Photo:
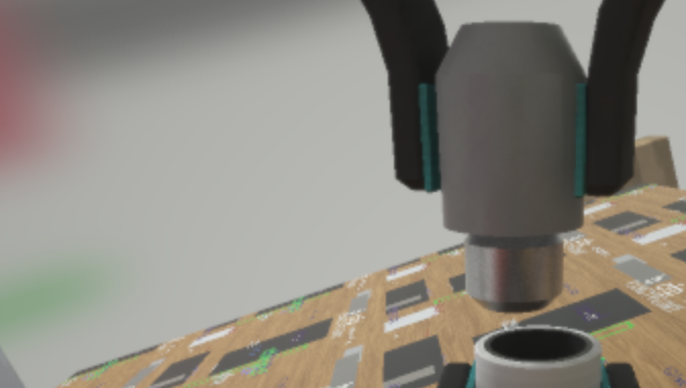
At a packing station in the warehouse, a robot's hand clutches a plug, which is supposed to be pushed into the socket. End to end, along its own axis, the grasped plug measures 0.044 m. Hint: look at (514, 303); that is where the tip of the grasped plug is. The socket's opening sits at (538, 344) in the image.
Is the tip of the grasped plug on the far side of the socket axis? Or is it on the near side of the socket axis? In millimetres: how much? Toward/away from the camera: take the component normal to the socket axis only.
far side, 2 mm
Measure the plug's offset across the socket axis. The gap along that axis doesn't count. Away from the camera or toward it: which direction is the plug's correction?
Toward the camera.
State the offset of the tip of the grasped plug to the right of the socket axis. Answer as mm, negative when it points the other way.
-4
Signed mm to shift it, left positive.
-4 mm
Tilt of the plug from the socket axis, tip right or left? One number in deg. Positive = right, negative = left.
0
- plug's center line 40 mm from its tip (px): (511, 55)
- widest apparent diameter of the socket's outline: 97 px
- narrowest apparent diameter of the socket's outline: 31 px
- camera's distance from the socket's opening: 12.7 cm
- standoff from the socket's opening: 7 mm
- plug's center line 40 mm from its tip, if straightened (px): (511, 55)
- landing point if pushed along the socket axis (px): (515, 339)
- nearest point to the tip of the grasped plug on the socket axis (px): (538, 307)
